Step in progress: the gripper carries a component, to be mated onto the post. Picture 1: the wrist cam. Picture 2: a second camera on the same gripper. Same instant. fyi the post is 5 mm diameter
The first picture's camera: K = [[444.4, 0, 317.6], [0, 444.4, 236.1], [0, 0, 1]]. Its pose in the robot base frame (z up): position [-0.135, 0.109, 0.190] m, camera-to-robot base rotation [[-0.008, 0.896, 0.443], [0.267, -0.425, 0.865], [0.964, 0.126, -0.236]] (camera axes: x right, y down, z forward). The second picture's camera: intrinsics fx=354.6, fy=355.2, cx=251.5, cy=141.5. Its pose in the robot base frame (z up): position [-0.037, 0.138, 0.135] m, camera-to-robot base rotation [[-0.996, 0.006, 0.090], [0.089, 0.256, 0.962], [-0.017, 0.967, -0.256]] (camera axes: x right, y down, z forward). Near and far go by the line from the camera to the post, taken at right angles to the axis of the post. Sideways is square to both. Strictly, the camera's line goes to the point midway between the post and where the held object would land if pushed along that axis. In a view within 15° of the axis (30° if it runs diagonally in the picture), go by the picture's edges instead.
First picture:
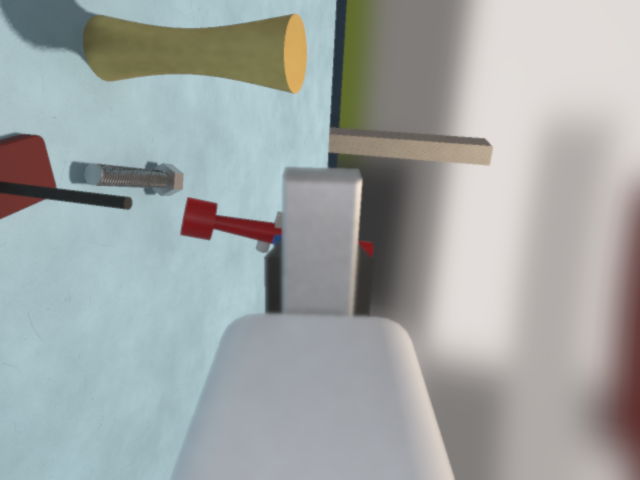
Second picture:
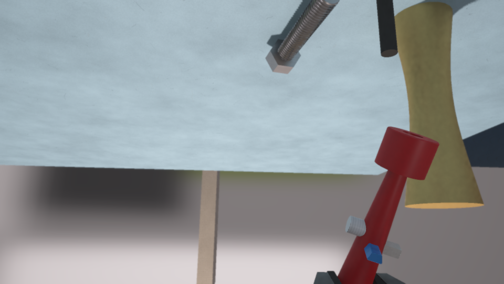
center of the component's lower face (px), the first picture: [183, 215]
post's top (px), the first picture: [128, 203]
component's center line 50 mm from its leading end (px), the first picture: [316, 241]
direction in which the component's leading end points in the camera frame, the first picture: [-0.93, -0.18, -0.31]
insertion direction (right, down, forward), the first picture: [-0.96, -0.13, 0.24]
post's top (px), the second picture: [389, 53]
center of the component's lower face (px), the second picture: [413, 134]
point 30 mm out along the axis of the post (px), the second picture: [397, 146]
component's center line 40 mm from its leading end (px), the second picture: [362, 260]
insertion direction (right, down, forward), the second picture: [0.02, -0.97, 0.26]
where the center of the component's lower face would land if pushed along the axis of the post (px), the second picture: [403, 39]
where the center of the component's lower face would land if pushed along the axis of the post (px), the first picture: [113, 206]

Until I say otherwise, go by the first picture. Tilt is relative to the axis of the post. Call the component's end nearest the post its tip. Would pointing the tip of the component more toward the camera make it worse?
Yes

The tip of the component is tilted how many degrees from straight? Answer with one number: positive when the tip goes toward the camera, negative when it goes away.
+32°

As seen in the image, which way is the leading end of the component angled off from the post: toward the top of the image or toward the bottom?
top

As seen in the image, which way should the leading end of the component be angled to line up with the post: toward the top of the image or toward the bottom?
bottom

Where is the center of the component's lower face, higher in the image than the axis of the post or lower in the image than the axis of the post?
lower

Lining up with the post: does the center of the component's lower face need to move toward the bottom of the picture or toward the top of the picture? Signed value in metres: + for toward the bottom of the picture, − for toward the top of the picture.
-0.0021

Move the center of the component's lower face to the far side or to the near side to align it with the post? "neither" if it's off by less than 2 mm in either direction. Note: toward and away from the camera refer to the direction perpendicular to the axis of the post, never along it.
far side

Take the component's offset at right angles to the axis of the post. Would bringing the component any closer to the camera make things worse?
Yes
